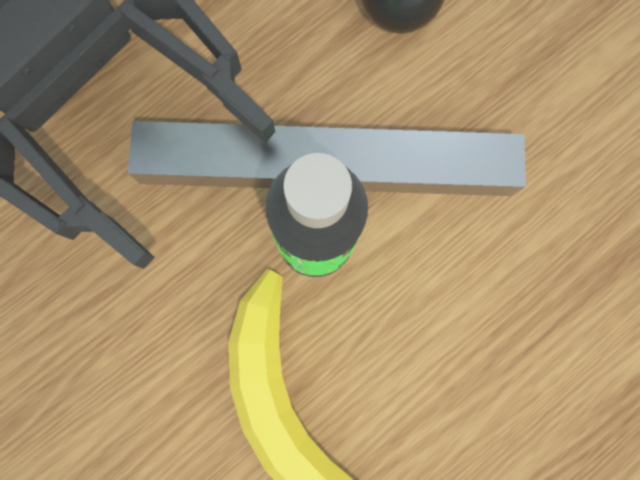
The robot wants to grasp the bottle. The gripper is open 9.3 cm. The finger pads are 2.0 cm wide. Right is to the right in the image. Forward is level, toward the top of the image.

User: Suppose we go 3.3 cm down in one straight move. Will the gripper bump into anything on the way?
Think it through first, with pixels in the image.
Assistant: Path of the gripper's tip: (208, 195) to (217, 207)
Height above the table: 5.0 cm to 1.7 cm
After 1.4 cm, a finger hits the steel bar at (268, 148).
Answer: Yes
